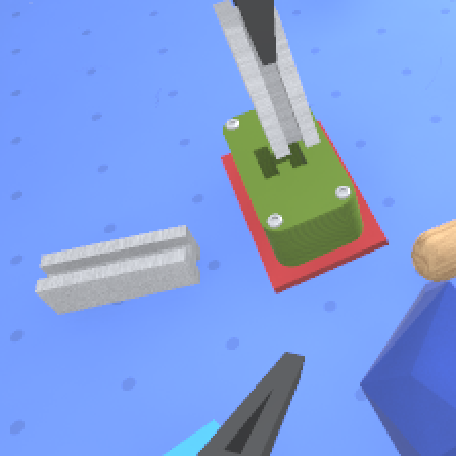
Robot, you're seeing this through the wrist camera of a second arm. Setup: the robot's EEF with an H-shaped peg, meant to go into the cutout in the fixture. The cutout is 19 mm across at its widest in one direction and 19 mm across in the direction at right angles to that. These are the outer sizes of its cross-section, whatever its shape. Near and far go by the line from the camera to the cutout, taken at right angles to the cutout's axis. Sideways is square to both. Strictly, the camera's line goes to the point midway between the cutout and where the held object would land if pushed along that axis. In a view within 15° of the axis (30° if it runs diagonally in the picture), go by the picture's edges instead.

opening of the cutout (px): (279, 157)
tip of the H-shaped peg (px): (292, 137)
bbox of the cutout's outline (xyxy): [254, 135, 306, 179]
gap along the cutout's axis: 17 mm
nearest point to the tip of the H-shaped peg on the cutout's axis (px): (269, 129)
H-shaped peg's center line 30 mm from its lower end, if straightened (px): (273, 81)
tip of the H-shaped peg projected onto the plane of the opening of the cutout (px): (301, 165)
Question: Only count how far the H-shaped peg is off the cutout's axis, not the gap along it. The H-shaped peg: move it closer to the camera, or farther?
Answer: Farther
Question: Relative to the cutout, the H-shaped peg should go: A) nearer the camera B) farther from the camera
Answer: B
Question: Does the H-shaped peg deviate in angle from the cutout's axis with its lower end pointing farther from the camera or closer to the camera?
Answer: closer
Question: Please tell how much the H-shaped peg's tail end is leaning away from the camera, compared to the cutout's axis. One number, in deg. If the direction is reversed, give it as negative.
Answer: 5
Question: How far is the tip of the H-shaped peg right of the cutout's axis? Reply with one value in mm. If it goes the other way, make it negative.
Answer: 7
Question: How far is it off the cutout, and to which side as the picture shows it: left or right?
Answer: 7 mm to the right
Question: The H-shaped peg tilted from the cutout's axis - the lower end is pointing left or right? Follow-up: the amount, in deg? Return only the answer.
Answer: right, 1°
